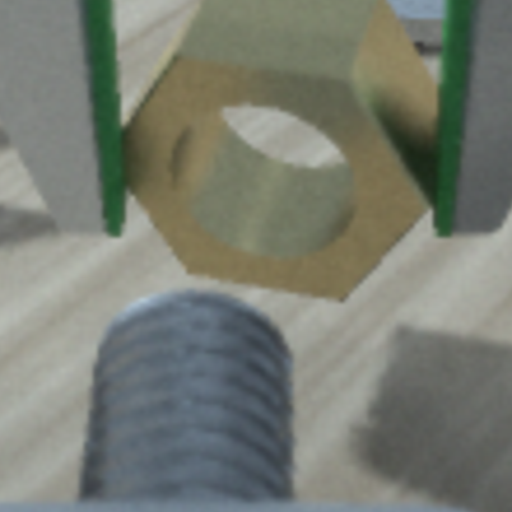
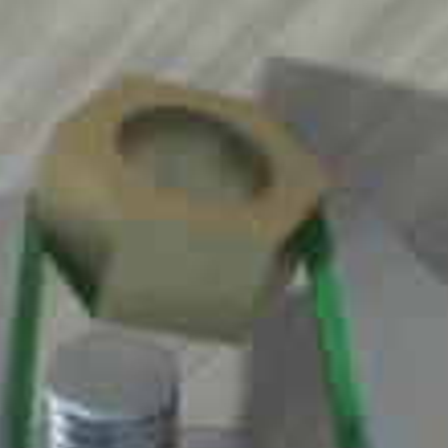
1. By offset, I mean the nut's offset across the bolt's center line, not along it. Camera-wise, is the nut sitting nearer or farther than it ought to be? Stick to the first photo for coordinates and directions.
nearer

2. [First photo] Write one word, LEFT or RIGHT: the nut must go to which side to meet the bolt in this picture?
LEFT

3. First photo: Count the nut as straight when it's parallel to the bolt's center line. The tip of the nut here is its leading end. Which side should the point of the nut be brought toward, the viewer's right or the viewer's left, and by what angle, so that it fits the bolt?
The viewer's right, 14°
